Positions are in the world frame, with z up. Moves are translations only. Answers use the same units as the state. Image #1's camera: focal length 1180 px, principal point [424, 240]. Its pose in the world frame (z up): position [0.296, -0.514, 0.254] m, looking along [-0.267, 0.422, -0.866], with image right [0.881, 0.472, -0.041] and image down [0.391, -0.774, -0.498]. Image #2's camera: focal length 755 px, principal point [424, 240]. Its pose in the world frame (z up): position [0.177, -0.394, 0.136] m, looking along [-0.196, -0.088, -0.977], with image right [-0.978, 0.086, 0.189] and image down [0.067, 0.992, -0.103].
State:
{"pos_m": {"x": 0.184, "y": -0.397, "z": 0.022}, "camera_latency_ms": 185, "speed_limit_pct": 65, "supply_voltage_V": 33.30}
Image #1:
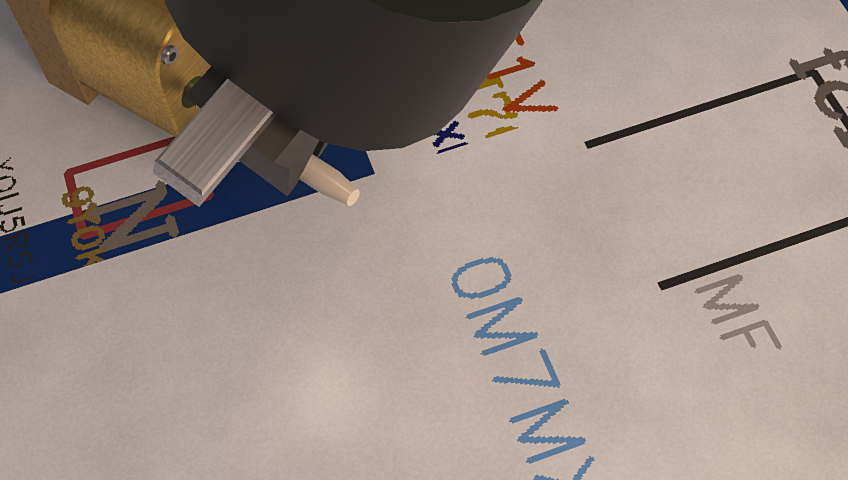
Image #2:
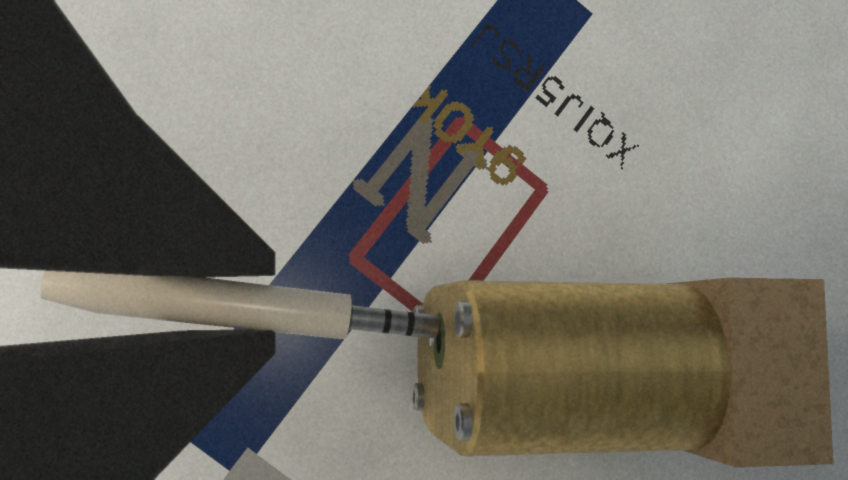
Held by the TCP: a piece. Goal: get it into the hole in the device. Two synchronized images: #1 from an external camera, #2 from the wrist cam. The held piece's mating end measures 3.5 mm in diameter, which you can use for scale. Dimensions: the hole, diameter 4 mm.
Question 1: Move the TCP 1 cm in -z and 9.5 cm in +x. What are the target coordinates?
{"x": 0.279, "y": -0.397, "z": 0.012}
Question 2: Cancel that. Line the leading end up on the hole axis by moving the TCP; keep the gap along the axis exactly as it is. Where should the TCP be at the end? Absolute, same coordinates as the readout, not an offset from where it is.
{"x": 0.184, "y": -0.395, "z": 0.018}
